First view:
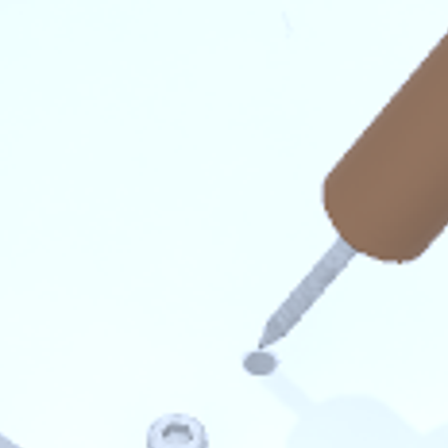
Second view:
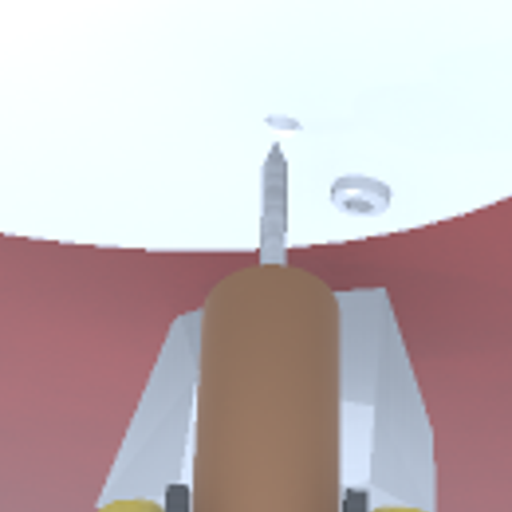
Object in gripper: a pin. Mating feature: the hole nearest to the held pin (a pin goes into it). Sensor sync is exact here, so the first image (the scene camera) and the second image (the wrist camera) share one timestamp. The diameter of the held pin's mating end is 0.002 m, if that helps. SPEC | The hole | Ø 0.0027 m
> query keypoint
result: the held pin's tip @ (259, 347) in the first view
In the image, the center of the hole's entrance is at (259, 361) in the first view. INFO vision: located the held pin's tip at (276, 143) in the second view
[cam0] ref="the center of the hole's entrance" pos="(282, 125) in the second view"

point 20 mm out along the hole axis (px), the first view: (263, 207)
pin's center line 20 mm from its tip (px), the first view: (376, 212)
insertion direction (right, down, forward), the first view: [0.02, 0.64, 0.76]
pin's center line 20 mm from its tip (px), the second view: (270, 317)
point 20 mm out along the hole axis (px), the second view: (236, 362)
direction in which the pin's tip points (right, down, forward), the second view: [0.08, -0.80, 0.59]
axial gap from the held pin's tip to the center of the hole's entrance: 1.5 mm
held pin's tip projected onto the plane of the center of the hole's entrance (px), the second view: (279, 125)
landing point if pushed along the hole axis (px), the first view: (259, 359)

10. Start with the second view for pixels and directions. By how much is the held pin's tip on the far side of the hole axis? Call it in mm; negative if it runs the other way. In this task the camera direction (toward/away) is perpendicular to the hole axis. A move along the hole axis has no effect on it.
0.0

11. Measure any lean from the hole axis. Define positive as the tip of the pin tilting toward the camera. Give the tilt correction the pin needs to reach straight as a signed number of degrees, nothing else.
26.8

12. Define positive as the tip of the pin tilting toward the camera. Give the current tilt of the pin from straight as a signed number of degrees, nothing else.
-26.8

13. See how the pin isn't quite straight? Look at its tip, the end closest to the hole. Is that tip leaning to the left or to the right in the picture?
Left

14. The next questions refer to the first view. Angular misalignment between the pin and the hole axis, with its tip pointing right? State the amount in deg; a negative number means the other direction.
-27.4
